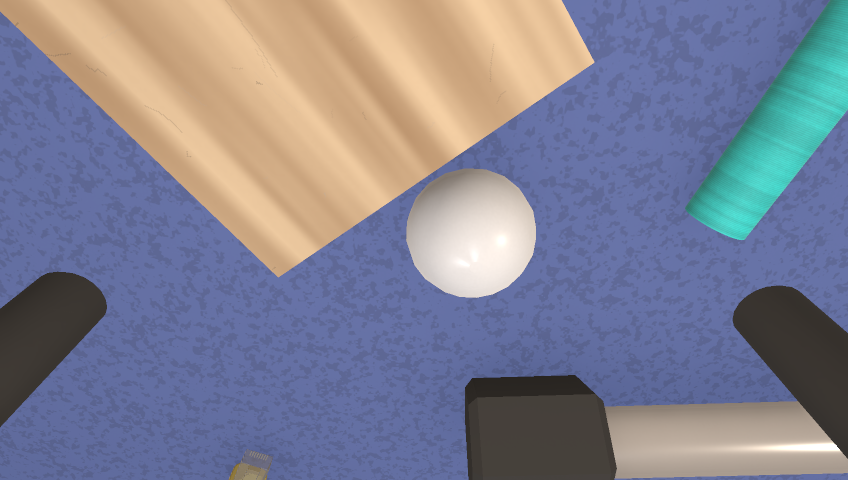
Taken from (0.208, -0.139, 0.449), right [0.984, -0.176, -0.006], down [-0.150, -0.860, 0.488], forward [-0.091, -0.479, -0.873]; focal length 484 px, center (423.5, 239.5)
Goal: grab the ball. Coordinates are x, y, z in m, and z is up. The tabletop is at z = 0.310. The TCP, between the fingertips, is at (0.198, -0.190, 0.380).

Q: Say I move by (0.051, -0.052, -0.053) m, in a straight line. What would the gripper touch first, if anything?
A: Nothing

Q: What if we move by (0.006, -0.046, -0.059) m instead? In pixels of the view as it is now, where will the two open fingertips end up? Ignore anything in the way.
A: (296, 301) and (633, 307)

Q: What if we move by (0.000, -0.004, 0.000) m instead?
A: (116, 316) and (731, 328)

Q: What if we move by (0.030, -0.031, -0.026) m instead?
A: (341, 319) and (788, 328)

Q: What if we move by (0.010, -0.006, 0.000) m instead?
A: (175, 316) and (790, 328)

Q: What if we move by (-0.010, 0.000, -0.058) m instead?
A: (193, 180) and (582, 188)
